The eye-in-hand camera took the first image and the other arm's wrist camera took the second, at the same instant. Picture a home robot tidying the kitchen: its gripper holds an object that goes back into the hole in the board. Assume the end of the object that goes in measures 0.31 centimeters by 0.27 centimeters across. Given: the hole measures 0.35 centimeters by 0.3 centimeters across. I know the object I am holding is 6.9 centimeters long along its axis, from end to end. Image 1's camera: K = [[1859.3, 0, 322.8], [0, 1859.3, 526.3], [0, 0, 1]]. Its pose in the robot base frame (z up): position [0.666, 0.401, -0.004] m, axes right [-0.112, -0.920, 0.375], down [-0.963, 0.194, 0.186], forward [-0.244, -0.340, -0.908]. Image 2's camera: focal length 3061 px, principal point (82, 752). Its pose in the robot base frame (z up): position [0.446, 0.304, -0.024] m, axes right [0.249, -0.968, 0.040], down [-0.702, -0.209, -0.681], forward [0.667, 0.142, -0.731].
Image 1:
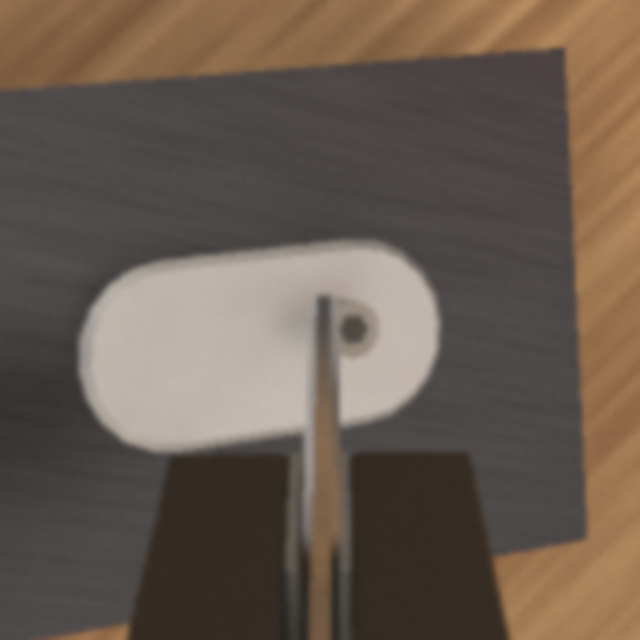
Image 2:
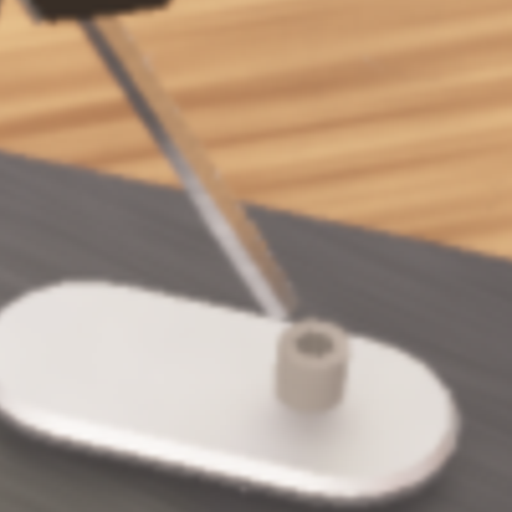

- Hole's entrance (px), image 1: (353, 329)
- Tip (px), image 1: (324, 305)
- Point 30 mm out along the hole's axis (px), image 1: (485, 359)
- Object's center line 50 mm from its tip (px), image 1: (321, 575)
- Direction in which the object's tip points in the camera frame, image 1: [0.00, -0.53, 0.85]
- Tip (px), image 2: (283, 305)
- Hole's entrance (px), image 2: (314, 344)
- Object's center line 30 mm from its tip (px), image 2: (132, 72)
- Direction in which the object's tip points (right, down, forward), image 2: [0.42, 0.46, 0.78]
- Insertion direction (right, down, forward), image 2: [-0.04, 0.68, 0.73]
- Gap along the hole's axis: 0.8 mm
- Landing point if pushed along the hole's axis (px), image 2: (283, 313)
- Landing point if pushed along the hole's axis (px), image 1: (321, 304)

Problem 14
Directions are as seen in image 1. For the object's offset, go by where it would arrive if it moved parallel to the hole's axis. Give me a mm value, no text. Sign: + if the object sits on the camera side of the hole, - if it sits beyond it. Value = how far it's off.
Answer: 4.1

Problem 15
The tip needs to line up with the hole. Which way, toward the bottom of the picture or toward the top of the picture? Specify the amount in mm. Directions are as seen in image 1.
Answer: Down, 1.8 mm

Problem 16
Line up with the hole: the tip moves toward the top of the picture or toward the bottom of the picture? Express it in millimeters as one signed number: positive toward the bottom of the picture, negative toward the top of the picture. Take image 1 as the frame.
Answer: 1.8

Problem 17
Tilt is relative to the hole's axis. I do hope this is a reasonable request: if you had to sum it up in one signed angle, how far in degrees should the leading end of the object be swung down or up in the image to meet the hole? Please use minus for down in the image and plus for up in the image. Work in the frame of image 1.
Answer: -24.9°

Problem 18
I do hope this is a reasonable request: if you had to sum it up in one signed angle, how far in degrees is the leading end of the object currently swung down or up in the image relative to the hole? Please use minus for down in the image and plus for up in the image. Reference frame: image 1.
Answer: +24.9°

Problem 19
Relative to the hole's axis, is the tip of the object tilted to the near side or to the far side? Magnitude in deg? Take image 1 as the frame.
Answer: Far side, 17.1 degrees

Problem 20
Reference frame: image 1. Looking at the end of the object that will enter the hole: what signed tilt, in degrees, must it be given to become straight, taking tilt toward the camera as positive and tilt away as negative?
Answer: 17.1°

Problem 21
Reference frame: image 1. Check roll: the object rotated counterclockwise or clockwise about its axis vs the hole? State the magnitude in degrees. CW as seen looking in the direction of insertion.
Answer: Hard to tell from this view: somewhere between 17.0 degrees clockwise and 12.0 degrees counterclockwise. I'd look again from closer, or from another side.

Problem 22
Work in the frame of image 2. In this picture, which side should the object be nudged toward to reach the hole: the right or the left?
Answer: It should be nudged toward the right.

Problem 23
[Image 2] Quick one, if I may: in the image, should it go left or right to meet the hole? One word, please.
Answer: right
